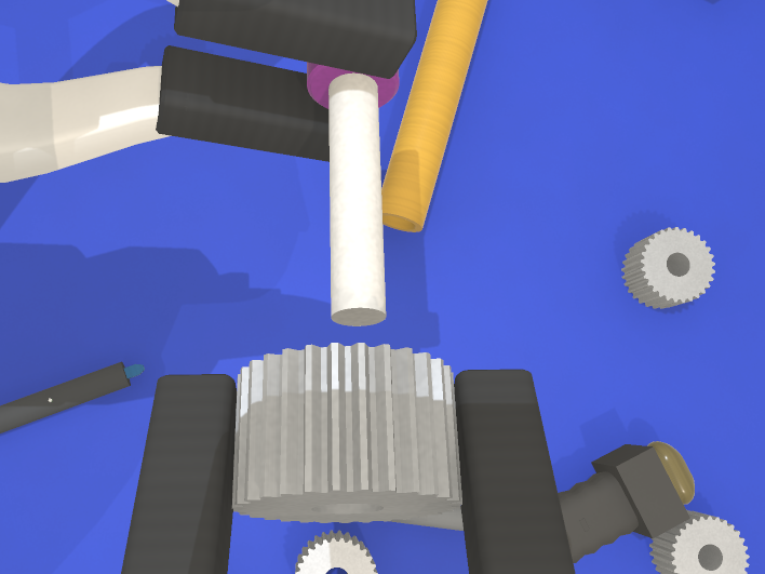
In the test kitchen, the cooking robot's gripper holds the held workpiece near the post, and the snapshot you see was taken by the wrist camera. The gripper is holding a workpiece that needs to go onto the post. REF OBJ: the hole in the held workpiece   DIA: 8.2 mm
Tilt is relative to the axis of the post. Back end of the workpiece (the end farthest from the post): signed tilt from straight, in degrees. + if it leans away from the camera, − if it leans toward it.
-3°
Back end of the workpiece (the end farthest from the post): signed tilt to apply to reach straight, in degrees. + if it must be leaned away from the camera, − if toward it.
3°
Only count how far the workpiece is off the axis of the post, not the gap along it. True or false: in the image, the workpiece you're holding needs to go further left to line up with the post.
False
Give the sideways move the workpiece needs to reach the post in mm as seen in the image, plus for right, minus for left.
+1.8 mm
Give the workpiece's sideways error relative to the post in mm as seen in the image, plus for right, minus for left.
-1.8 mm
